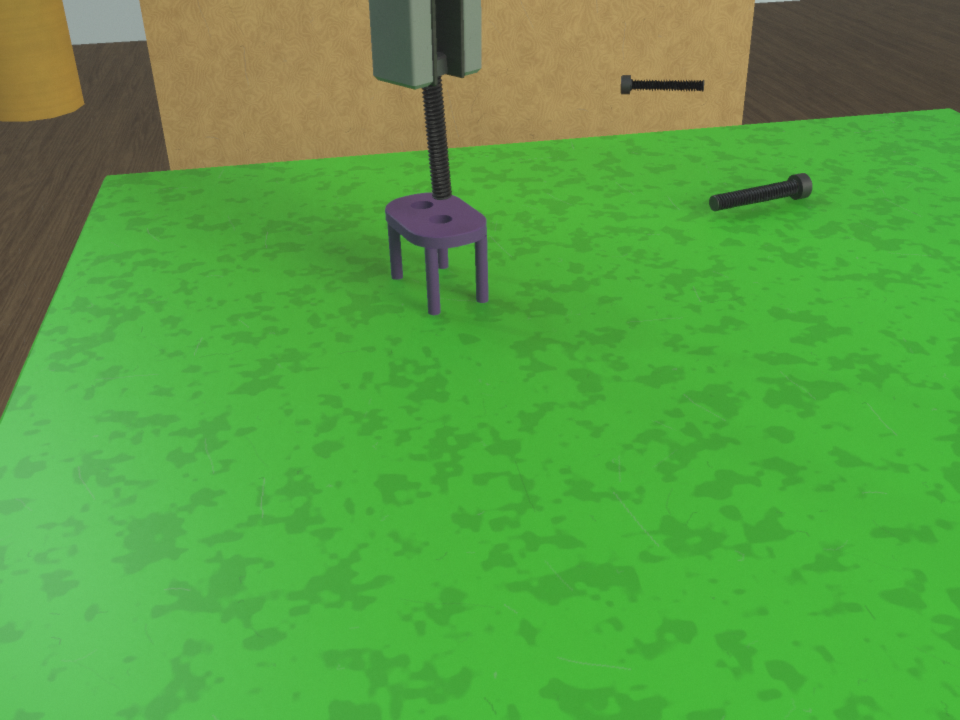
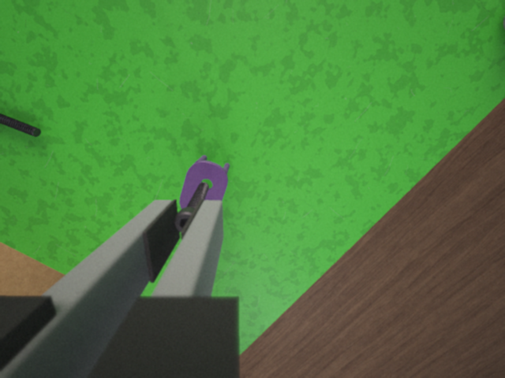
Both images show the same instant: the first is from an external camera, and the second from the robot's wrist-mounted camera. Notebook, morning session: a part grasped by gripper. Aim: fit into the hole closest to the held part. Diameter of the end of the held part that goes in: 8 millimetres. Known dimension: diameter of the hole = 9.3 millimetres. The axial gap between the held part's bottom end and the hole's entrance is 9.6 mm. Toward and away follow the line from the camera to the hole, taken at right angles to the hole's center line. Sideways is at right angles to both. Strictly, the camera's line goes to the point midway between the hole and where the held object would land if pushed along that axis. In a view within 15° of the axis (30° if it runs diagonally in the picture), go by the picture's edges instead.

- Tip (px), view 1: x=442, y=196
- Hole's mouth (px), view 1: x=440, y=219
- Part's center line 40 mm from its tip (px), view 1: x=432, y=93
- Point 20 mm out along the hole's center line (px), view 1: x=438, y=170
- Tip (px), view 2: x=203, y=186
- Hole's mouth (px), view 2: x=206, y=184
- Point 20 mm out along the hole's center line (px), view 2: x=201, y=193
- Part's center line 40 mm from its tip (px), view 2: x=192, y=211
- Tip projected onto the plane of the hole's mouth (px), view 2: x=206, y=183
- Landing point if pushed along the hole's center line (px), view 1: x=443, y=219
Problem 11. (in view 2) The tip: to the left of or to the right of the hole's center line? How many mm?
Left, 0.9 mm
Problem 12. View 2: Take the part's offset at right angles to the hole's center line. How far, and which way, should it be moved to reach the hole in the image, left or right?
0.9 mm right
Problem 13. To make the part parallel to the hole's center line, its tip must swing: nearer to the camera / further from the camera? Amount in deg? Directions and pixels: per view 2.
Further, 1.0 deg
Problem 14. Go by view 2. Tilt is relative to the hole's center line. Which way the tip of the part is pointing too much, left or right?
It points too much to the left.
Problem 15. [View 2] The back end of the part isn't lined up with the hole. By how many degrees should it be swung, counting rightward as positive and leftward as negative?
-2.4°
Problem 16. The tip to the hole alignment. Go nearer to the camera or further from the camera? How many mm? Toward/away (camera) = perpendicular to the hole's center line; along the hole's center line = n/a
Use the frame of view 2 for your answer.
Further, 1.1 mm
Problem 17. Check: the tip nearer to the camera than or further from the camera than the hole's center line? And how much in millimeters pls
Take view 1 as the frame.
Nearer, 0.9 mm
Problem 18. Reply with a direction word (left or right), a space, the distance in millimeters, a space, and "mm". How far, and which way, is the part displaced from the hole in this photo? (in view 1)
right 1.1 mm
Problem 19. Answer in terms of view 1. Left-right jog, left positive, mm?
1.1 mm
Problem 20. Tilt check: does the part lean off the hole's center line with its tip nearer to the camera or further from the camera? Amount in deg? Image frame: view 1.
Nearer, 0.5 deg
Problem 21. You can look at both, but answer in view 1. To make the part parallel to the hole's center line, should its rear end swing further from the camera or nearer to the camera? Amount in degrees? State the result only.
Nearer, 0.5 deg
